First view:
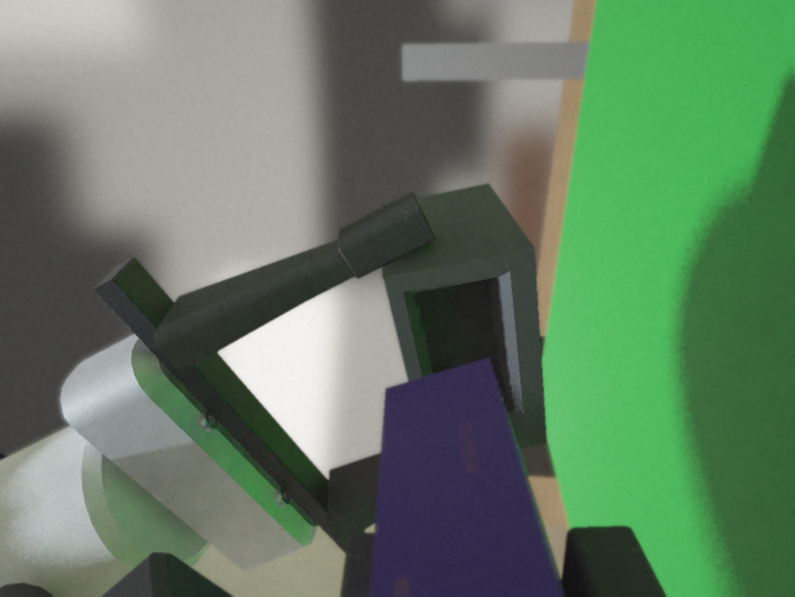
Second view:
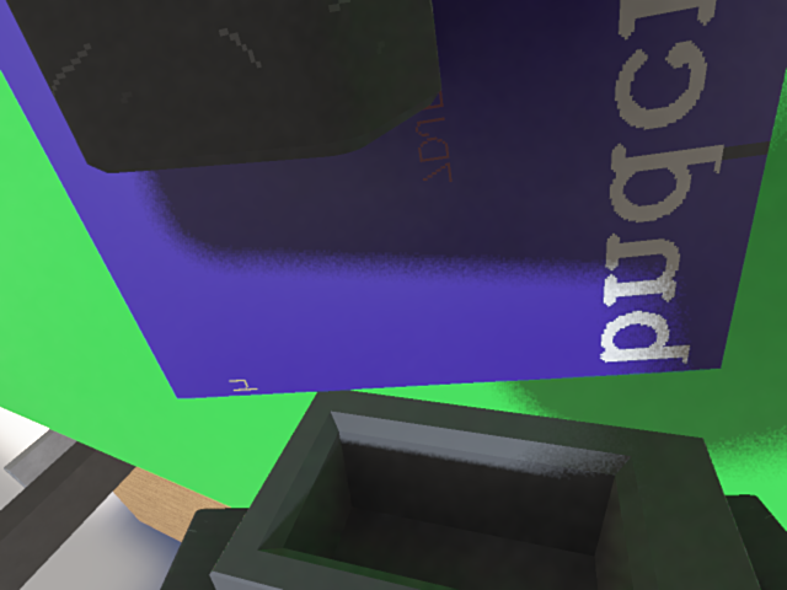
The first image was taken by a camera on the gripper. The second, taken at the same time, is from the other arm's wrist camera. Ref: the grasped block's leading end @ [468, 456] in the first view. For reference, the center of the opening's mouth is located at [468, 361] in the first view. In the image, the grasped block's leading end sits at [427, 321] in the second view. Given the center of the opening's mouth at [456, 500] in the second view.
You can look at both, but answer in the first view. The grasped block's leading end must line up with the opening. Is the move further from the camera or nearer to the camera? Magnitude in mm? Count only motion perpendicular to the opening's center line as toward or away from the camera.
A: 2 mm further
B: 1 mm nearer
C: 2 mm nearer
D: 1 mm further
A
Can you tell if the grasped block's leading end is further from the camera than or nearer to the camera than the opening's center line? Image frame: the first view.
Nearer
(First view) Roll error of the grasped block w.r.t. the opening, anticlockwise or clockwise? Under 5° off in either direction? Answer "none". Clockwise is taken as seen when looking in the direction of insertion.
Anticlockwise
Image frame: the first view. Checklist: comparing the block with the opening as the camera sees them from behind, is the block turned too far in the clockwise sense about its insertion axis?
No
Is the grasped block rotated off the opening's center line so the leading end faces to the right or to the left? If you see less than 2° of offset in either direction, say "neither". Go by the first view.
neither
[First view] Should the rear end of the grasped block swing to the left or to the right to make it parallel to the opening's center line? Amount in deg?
Right, 1°
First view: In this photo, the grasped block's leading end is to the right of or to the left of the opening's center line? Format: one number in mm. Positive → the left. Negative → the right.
5
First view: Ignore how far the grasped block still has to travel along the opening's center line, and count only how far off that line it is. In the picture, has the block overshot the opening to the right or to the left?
It has overshot to the left.
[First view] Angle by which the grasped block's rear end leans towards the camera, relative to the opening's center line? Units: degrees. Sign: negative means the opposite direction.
6
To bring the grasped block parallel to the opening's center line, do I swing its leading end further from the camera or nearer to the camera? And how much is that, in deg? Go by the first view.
Nearer, 6°
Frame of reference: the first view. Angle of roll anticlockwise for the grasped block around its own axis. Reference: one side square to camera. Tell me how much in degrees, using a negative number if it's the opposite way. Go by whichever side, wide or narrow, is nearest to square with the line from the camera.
9
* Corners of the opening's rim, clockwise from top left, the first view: [413, 297], [501, 280], [515, 415], [441, 428]
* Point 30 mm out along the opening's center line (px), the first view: [494, 458]
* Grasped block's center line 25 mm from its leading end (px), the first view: [490, 584]
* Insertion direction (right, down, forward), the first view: [-0.03, -0.49, 0.87]
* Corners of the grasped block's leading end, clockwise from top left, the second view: [264, 292], [624, 257], [702, 370], [192, 398]
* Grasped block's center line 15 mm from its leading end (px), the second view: [399, 154]
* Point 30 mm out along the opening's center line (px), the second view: [457, 300]
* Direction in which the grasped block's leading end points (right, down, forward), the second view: [0.17, 0.85, 0.49]
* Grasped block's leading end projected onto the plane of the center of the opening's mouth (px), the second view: [434, 529]
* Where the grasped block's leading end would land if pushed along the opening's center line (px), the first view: [448, 358]
